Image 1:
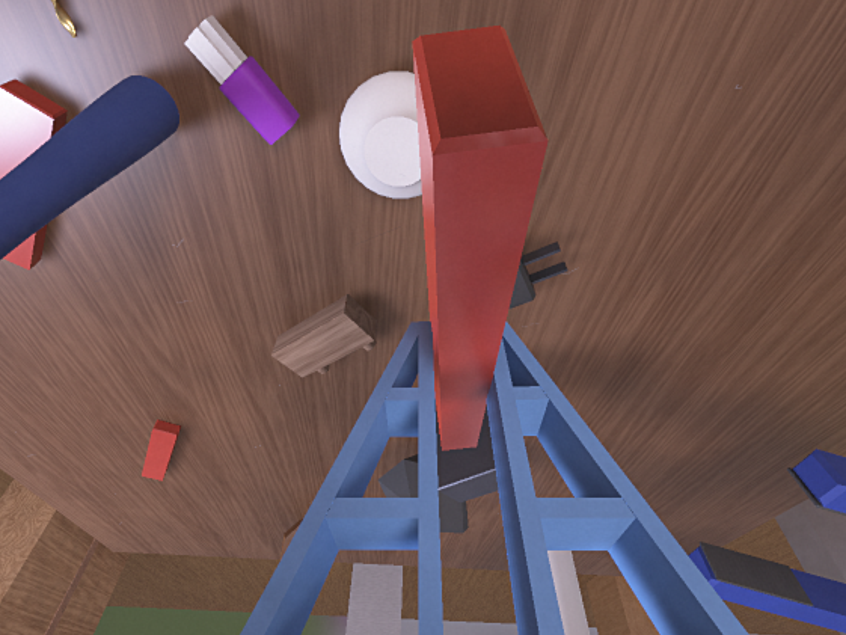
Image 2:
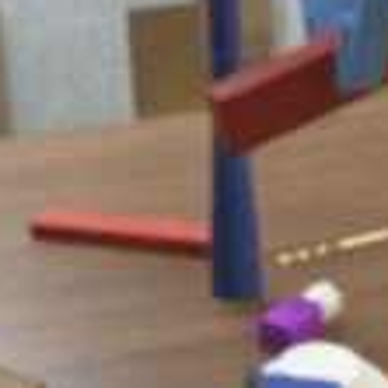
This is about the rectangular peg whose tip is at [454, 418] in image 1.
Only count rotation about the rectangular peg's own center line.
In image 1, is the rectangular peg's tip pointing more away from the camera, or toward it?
away
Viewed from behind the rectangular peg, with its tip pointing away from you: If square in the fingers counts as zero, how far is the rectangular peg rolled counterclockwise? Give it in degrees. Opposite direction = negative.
+5
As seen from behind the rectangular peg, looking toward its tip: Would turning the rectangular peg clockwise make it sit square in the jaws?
yes
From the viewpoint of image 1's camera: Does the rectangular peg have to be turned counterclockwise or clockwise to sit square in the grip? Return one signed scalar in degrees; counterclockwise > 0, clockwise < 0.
-5
